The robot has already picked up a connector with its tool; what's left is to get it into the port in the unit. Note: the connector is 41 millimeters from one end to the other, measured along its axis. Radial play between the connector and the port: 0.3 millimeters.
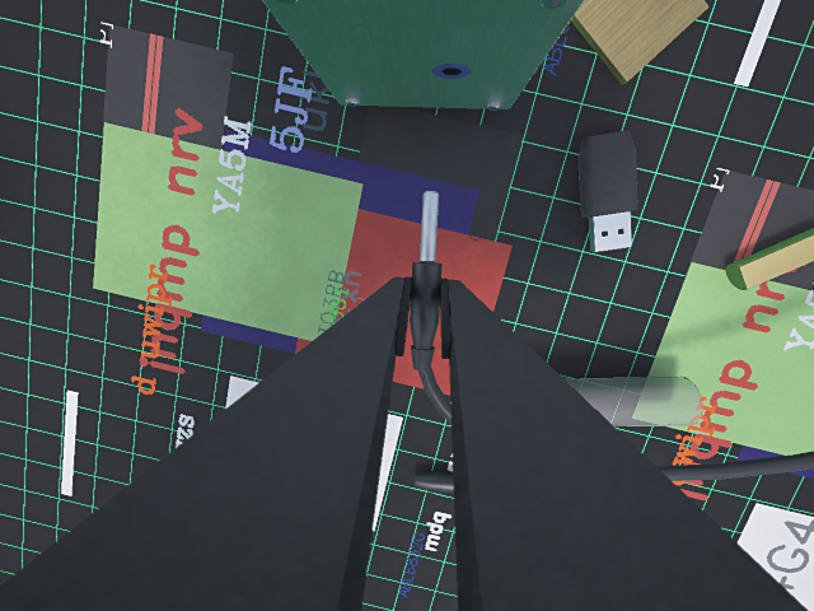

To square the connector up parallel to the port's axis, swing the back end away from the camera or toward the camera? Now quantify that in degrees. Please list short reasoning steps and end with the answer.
If it were straight, the connector would be seen about 85° from end-on
It's seen about 83° from end-on
Its back end leans 85 - 83 = 2° toward the camera, so its leading end points away from the camera
So: away, 2°

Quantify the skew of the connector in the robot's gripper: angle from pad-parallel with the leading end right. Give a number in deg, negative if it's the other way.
0
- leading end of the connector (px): (431, 191)
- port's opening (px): (451, 71)
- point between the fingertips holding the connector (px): (426, 284)
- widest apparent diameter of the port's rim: 20 px
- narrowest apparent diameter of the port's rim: 7 px
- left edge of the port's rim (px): (441, 71)
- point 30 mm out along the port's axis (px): (444, 201)
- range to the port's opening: 11.0 cm
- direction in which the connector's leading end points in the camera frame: [0.05, -0.99, -0.16]
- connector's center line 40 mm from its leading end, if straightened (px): (423, 343)
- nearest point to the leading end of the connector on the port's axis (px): (444, 192)
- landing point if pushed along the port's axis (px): (437, 71)
